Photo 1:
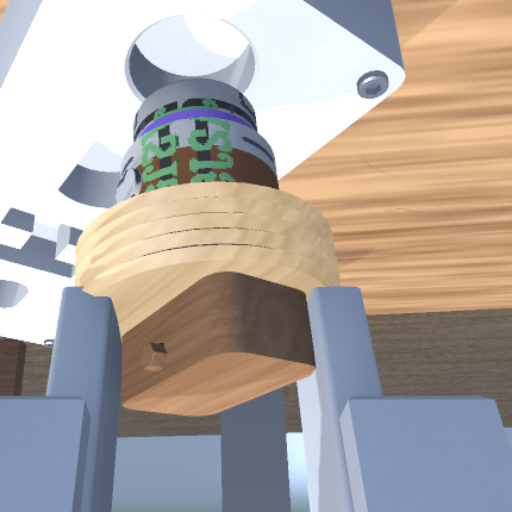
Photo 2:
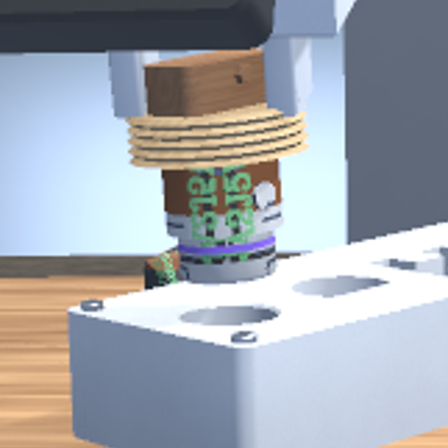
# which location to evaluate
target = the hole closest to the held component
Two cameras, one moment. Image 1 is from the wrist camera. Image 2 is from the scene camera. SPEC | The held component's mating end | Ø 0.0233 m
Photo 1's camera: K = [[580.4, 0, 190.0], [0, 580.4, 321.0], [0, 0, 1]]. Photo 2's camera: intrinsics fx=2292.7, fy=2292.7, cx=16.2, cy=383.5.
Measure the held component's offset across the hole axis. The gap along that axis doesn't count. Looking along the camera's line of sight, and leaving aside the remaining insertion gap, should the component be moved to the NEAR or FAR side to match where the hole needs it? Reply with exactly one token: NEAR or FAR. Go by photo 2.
NEAR
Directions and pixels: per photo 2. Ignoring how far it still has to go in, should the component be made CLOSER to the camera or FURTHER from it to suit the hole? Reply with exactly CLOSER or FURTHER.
CLOSER
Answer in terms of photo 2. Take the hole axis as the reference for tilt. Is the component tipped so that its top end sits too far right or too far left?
left
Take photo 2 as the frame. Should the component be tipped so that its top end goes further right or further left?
right
